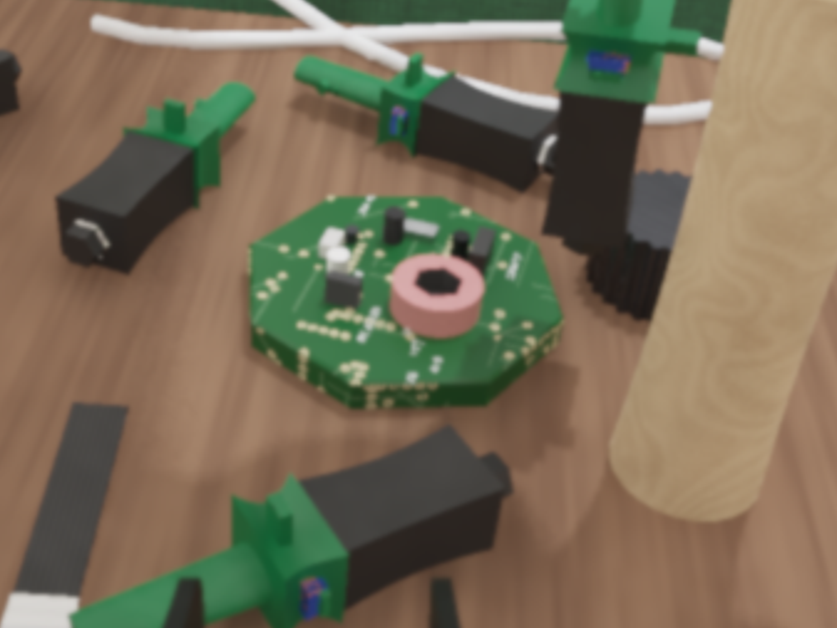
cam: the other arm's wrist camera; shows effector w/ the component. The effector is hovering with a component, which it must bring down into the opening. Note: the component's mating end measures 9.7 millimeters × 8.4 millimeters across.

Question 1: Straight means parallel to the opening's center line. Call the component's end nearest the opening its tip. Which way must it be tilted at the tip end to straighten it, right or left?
left
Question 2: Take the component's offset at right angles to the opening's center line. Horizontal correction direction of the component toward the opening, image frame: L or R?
L
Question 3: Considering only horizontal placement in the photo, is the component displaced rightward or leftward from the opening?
It's displaced rightward.
